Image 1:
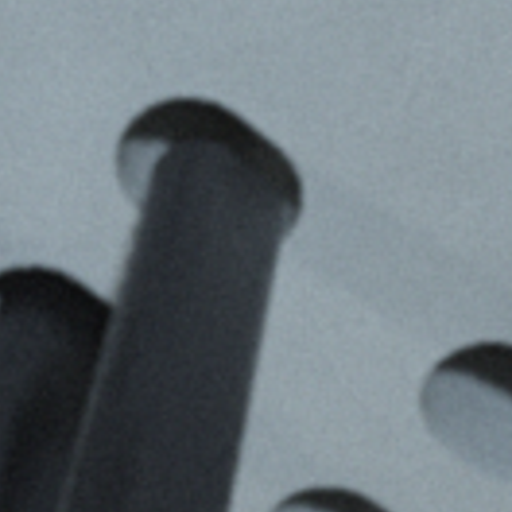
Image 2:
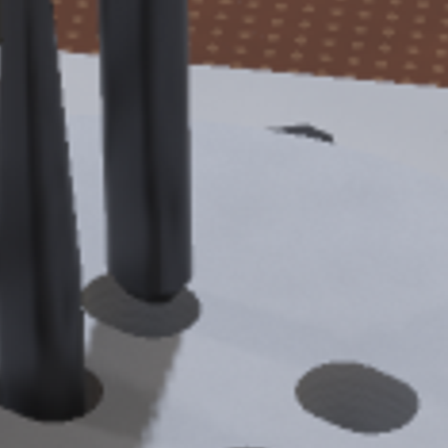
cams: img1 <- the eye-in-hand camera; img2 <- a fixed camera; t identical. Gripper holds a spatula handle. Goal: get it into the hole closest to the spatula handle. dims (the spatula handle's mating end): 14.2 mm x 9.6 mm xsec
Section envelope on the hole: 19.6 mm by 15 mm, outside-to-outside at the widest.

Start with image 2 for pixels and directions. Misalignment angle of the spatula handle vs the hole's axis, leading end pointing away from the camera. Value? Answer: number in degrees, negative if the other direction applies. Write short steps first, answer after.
If it were straight, the spatula handle would be seen about 53° from end-on
It's seen about 53° from end-on
Its rear end leans 53 - 53 = 0°
=> 0
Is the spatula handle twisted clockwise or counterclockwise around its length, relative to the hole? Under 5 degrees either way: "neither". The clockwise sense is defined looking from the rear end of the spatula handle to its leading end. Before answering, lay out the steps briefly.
Across its leading end, its midline runs from [127, 281] to [172, 300]
Matched to the hole, that would run from [127, 281] to [172, 300]
So it's rolled about 0°
=> neither
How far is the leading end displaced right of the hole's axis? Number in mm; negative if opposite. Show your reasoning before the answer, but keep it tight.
Leading end at [149, 290], hole at [140, 303]
Gap along the axis ≈ 1.5 mm
Pushed straight in, it lands at [150, 298]
Its miss has a component of 9.4 px right
Scale that way ≈ 6.46 px/mm
Offset = 9.4 / 6.46 = 1.5 mm
=> 1.5
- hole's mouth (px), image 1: [209, 180]
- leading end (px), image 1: [222, 178]
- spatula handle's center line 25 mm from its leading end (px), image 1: [189, 322]
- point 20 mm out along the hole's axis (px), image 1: [183, 293]
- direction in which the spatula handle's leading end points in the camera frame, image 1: [0.15, -0.69, 0.71]
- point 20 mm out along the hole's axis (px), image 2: [138, 198]
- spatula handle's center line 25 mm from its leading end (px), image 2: [146, 158]
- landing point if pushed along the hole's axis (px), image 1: [224, 170]
